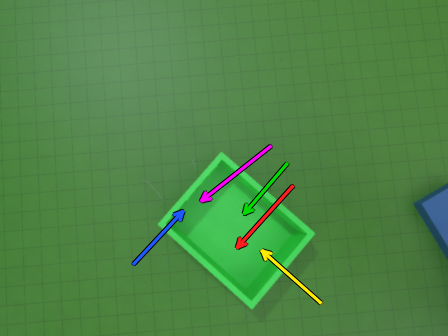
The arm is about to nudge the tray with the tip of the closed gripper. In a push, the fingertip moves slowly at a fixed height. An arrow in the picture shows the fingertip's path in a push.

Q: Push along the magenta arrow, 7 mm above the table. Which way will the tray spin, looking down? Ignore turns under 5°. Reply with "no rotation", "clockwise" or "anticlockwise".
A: anticlockwise
